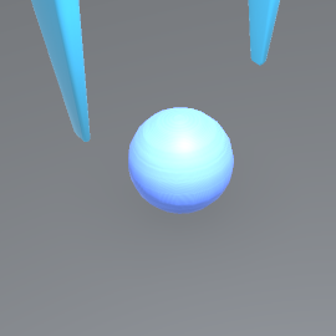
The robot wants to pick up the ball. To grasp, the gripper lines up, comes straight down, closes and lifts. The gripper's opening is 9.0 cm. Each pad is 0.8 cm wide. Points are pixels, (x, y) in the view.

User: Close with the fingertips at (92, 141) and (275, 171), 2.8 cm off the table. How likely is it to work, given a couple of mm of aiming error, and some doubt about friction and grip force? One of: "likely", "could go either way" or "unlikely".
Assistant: likely
